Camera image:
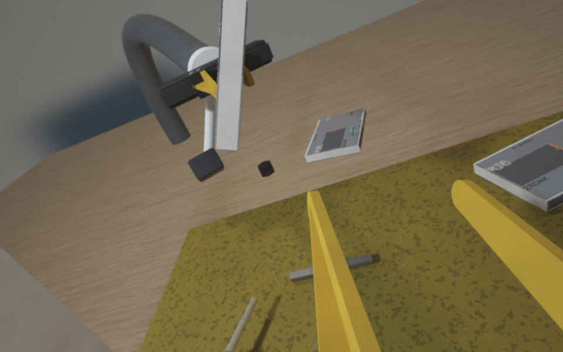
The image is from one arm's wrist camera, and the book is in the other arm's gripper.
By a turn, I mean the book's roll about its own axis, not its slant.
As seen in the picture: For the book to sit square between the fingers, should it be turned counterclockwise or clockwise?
counterclockwise
